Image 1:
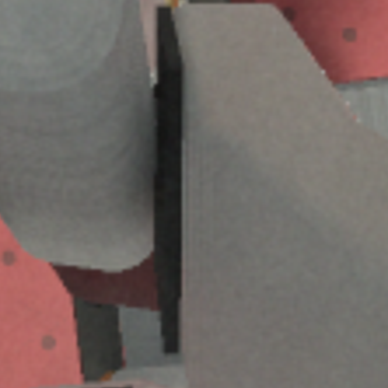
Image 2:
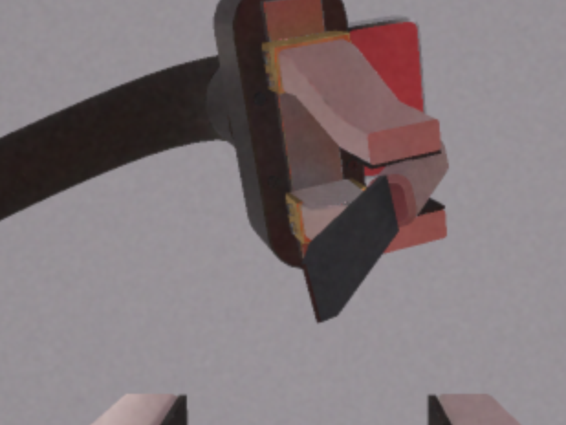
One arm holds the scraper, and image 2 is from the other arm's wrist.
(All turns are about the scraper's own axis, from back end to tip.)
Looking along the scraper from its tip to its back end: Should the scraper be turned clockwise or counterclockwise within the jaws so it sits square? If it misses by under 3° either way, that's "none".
clockwise
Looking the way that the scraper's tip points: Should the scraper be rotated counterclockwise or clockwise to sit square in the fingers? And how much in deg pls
8.3° counterclockwise
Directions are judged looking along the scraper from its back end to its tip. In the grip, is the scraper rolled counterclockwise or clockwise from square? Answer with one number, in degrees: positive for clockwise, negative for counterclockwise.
8.3
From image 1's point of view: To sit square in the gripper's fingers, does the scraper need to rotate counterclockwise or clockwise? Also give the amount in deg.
8.3° counterclockwise
